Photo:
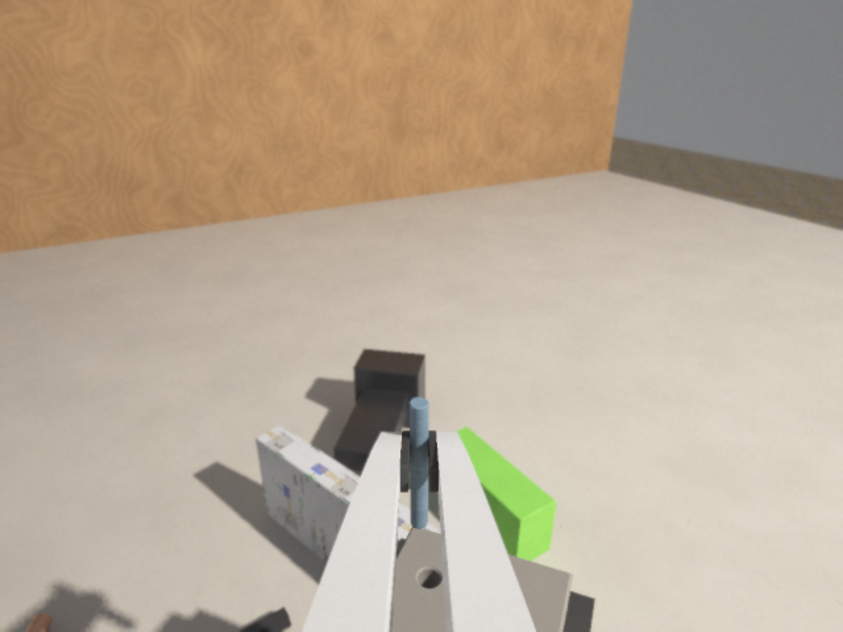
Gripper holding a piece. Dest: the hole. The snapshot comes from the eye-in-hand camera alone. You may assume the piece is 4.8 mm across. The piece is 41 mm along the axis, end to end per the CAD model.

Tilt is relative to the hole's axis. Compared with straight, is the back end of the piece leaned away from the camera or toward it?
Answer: Toward the camera
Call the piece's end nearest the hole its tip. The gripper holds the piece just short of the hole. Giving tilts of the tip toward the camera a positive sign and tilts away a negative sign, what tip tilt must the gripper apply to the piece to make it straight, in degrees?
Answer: +3°
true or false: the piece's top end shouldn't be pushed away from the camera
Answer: false
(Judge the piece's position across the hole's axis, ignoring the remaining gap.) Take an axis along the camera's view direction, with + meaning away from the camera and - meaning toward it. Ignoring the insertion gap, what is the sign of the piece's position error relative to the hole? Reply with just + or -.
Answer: +
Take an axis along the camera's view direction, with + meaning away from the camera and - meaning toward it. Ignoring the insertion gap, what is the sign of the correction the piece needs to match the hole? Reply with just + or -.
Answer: -
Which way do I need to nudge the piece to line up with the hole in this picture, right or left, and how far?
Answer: Right, 2.9 mm
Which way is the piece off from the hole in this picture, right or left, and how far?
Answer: Left, 2.9 mm
